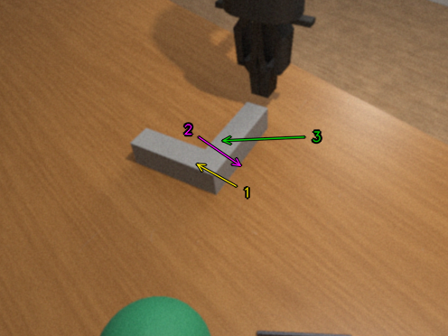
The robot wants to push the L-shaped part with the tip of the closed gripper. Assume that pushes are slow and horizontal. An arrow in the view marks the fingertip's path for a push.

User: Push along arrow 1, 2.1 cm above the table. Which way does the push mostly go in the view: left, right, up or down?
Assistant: left

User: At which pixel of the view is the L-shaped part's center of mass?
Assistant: (208, 149)

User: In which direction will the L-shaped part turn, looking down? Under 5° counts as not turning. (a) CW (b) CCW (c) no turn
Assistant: a
